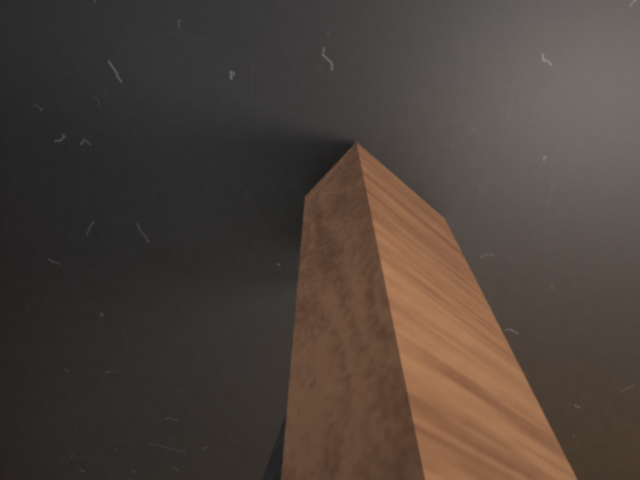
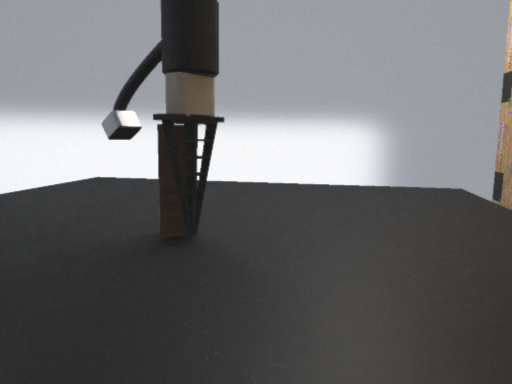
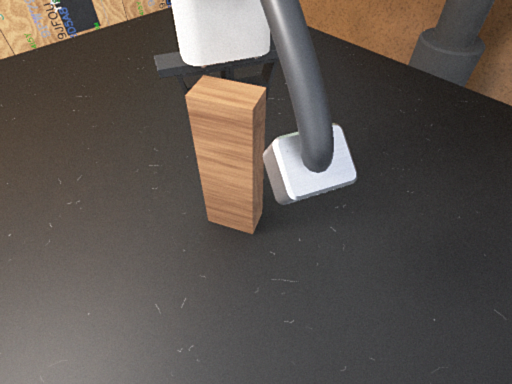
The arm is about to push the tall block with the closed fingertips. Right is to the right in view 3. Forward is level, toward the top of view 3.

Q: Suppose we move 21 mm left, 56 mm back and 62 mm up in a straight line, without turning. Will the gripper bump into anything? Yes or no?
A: Yes
